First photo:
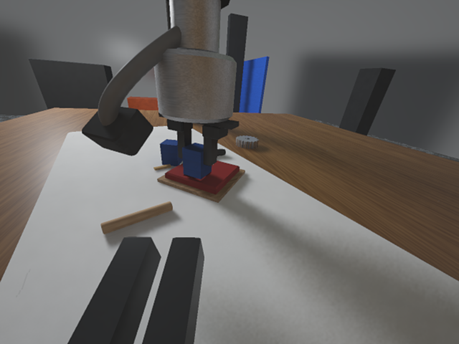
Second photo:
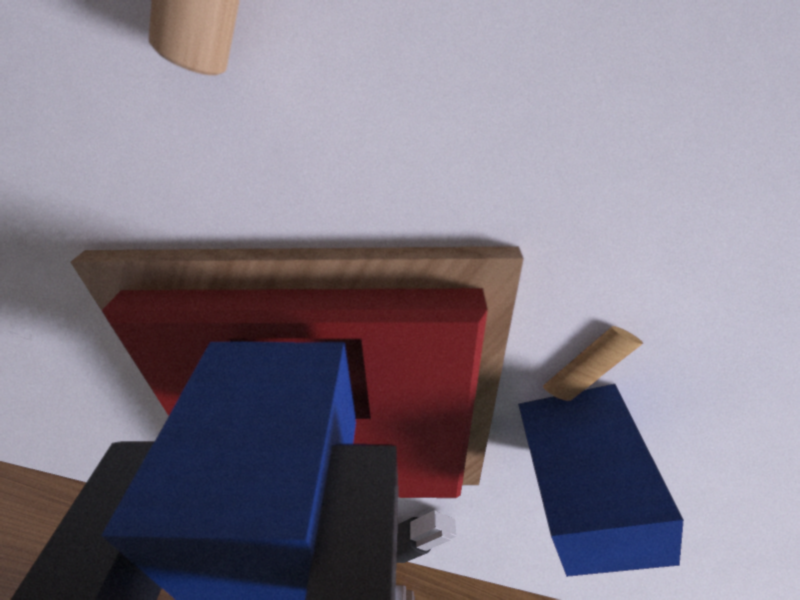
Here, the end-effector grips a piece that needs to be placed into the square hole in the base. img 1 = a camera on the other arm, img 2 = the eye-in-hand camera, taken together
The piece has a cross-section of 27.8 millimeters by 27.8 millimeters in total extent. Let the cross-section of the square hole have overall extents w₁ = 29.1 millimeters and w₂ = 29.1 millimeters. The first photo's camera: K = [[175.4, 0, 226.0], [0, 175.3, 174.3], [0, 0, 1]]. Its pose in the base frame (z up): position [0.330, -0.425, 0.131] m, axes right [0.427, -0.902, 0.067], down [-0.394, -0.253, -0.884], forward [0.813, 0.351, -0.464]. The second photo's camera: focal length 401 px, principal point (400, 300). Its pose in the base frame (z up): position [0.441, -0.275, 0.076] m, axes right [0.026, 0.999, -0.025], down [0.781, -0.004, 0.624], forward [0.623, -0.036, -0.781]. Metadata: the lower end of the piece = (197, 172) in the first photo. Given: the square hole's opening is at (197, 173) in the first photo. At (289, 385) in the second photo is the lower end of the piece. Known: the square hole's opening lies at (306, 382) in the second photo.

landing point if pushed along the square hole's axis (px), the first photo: (197, 175)
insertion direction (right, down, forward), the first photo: [-0.07, 0.88, 0.46]
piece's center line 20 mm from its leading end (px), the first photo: (197, 159)
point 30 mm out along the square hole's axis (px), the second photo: (271, 512)
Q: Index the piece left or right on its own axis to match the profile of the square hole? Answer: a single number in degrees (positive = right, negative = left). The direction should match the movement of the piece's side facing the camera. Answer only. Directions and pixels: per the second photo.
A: 0
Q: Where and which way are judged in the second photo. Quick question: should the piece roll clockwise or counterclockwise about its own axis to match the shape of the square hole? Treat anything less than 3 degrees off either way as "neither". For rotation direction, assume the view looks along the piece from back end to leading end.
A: neither
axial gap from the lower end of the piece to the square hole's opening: 3.7 mm
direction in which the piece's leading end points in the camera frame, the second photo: [0.03, -0.62, 0.78]
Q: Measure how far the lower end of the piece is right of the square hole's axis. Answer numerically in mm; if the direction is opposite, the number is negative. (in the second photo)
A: -3.4
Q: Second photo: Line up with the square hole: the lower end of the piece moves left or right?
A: right
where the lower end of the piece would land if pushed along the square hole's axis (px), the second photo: (293, 373)
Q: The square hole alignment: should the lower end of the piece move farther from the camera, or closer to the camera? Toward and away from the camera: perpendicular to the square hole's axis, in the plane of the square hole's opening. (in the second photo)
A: farther
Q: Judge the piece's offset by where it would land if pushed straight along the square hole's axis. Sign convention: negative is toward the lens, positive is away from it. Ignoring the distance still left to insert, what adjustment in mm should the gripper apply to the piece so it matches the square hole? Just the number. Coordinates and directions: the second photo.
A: 2.2
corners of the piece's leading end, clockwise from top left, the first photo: (183, 174), (195, 166), (211, 171), (200, 179)
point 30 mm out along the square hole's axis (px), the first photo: (197, 153)
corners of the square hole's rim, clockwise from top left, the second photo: (228, 338), (361, 338), (371, 418), (260, 418)
